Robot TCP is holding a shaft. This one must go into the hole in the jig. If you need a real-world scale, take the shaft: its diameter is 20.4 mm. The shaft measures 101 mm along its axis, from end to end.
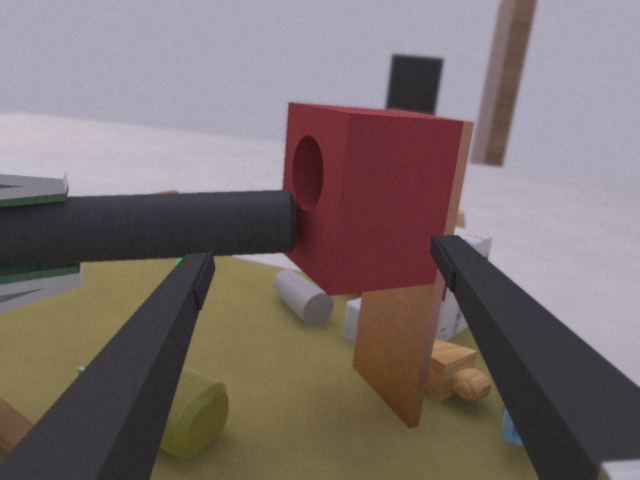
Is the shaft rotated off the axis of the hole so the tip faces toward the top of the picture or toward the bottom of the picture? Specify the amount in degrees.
up, 1 deg
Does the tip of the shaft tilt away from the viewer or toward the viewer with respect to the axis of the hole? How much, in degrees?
toward, 19 deg
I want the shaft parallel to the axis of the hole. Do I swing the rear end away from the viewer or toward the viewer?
toward
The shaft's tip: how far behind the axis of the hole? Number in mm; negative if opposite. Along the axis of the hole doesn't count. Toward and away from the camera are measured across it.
3.8
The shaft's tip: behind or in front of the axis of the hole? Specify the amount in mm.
behind, 3.8 mm
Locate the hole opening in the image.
[306, 173]
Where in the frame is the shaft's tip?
[294, 221]
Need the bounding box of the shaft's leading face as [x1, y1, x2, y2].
[292, 194, 296, 247]
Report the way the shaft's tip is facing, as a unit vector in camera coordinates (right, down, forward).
[0.99, -0.04, 0.12]
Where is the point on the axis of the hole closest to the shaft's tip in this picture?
[298, 173]
